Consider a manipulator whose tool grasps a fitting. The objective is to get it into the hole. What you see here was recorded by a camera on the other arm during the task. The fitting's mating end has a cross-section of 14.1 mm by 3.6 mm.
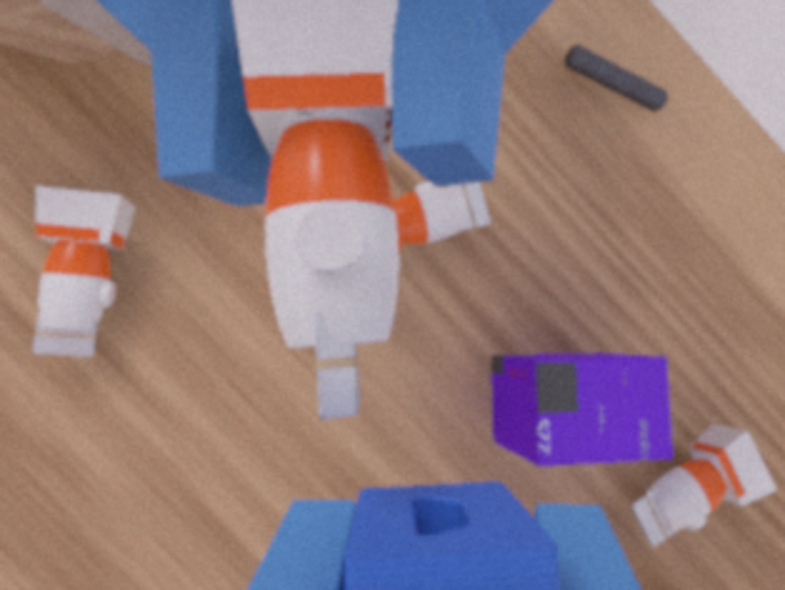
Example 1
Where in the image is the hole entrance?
(440, 512)
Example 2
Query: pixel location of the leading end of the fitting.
(341, 412)
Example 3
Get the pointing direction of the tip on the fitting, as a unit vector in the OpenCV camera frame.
[0.08, 0.98, -0.16]
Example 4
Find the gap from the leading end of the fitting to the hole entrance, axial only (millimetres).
10.4 mm
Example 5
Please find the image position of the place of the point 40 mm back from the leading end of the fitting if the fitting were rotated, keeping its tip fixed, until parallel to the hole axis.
(336, 46)
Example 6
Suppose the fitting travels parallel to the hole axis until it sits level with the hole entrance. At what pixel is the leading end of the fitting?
(343, 519)
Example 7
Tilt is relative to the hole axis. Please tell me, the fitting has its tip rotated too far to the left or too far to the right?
Too far to the right.
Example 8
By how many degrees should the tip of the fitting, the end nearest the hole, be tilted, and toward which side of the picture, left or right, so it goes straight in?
2° to the left
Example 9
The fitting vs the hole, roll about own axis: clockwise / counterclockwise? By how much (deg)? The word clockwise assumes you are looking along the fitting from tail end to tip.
counterclockwise, 2°
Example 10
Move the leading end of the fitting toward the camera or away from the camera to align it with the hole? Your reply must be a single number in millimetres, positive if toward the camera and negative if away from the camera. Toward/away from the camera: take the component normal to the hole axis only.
-0.9
